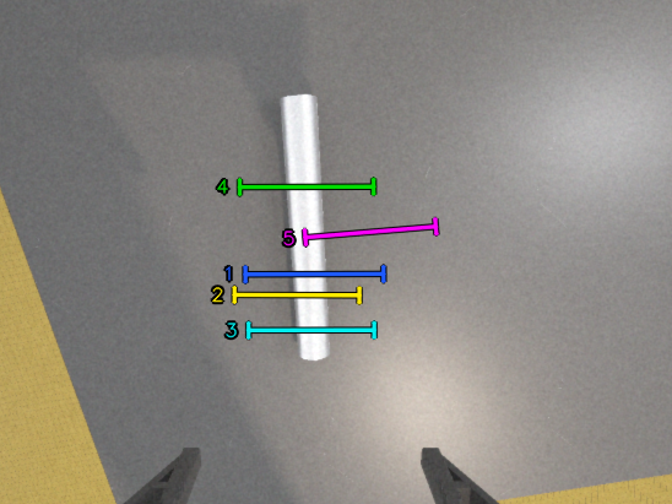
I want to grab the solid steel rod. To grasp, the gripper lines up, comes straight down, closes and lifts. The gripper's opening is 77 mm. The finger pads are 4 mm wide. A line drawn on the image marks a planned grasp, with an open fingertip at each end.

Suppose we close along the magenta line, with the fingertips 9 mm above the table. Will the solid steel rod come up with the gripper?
No.
